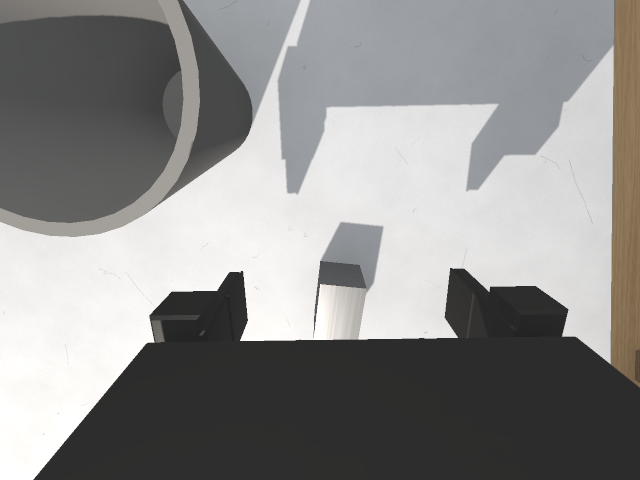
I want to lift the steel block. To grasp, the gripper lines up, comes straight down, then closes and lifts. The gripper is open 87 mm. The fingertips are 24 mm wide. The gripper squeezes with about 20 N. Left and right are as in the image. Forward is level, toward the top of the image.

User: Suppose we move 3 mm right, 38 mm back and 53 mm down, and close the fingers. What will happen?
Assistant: It's held firmly, and lifts cleanly.

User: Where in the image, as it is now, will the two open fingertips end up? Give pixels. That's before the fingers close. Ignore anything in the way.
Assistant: (273, 312) and (414, 310)
